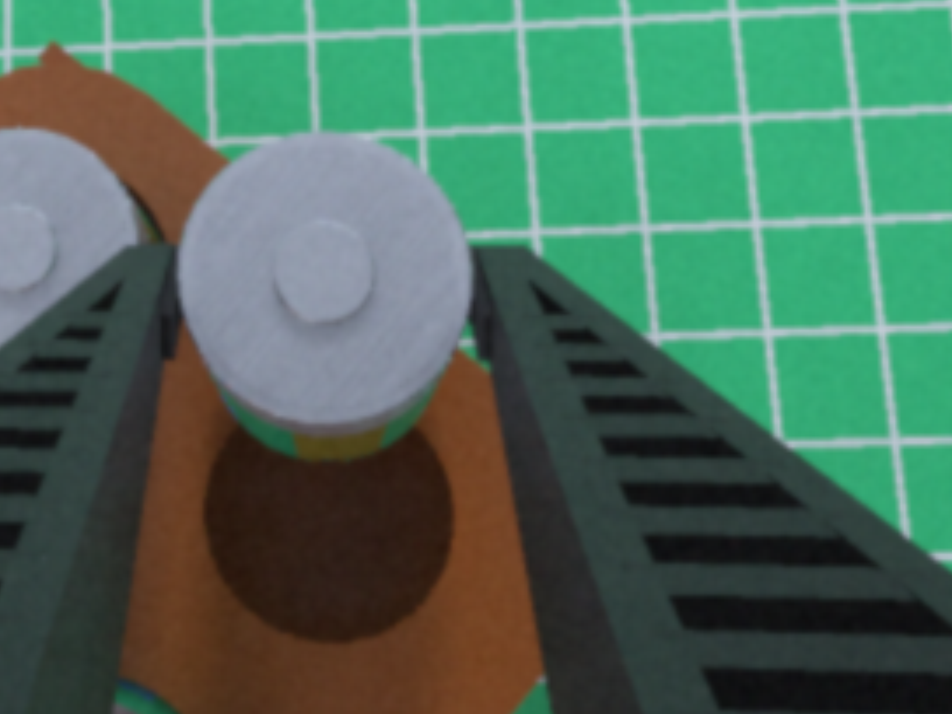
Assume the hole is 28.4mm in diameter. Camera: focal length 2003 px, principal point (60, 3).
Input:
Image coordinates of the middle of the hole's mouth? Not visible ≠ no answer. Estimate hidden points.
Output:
(328, 513)
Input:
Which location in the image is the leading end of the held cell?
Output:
(324, 343)
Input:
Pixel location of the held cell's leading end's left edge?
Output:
(208, 344)
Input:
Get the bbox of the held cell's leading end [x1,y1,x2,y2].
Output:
[208, 228, 442, 461]
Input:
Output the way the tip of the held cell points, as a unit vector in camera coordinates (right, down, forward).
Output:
[0.13, 0.28, 0.95]
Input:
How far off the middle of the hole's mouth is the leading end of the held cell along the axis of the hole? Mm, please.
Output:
Can't tell exactly from nearly end-on: roughly 4 to 29 mm. A look from the side would help.
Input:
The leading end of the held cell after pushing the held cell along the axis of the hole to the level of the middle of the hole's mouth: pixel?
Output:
(325, 347)
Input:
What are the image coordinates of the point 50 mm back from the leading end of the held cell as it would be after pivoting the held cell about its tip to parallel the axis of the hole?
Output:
(319, 301)
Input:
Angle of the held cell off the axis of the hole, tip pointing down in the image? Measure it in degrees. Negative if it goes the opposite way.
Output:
3
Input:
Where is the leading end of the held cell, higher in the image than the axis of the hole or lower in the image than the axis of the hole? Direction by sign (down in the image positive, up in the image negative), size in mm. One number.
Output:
-19
